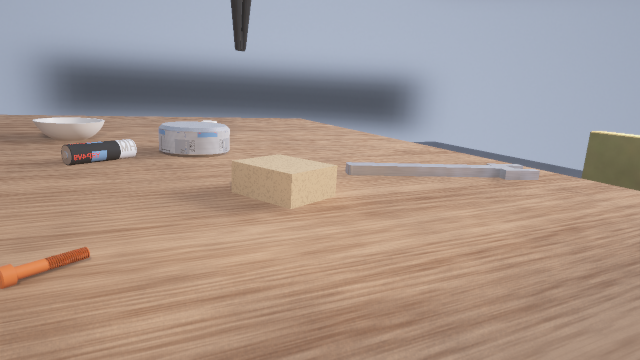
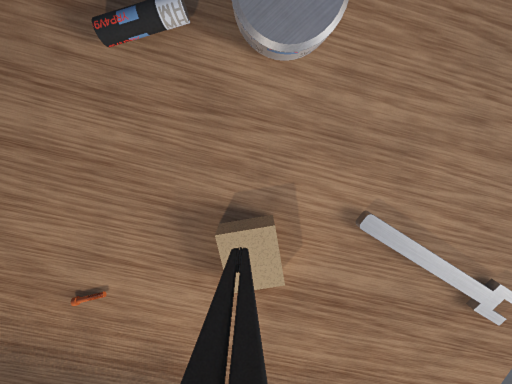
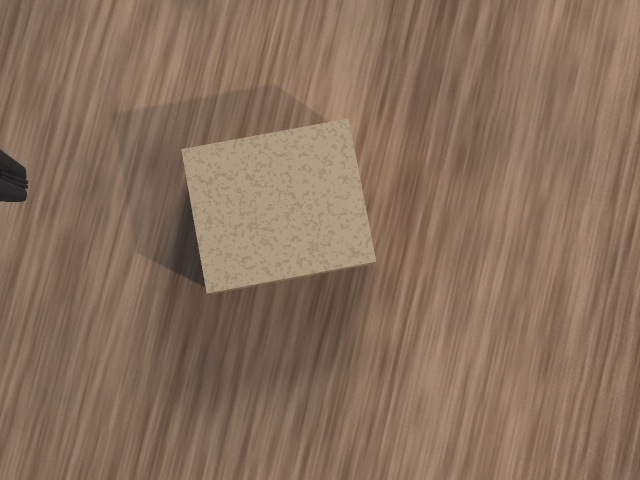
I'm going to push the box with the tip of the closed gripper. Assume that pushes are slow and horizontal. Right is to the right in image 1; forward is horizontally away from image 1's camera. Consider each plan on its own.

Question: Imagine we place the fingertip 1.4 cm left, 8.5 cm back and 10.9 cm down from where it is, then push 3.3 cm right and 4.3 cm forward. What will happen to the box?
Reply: It slides, and turns clockwise by about 15° (seen from above).

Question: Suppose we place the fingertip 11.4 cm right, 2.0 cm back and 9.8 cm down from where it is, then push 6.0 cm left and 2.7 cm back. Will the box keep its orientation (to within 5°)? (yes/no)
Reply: no

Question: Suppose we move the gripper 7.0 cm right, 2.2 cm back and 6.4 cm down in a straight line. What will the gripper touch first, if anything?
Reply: Nothing

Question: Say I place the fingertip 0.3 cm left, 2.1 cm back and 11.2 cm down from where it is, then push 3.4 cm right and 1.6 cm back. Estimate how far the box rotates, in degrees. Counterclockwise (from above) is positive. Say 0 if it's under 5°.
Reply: 0

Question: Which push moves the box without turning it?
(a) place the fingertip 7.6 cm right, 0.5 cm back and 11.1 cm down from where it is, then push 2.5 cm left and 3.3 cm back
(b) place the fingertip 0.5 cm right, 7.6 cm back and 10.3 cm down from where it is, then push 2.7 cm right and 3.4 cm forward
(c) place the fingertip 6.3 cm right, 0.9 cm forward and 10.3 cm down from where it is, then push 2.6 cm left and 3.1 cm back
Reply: (a)

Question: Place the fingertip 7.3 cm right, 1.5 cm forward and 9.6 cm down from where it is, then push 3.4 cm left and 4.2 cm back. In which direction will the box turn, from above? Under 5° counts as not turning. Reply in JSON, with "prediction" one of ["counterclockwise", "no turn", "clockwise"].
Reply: {"prediction": "counterclockwise"}

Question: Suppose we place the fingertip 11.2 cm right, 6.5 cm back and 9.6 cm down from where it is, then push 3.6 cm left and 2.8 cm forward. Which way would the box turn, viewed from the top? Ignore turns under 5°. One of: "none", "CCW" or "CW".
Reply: CCW

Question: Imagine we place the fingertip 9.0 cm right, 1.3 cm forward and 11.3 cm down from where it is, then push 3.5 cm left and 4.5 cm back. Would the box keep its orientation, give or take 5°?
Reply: Yes

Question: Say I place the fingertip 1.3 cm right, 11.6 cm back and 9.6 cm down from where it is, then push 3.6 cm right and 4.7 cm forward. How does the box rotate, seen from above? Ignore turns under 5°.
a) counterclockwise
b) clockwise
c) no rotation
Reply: a

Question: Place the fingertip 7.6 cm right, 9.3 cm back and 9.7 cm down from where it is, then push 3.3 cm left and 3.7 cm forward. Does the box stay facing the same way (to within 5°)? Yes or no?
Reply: No

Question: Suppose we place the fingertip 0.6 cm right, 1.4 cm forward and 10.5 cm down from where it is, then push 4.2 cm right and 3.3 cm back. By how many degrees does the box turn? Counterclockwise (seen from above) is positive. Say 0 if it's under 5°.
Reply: -17

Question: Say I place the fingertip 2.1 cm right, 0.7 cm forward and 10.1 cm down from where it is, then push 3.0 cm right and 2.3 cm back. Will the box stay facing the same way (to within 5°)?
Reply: No
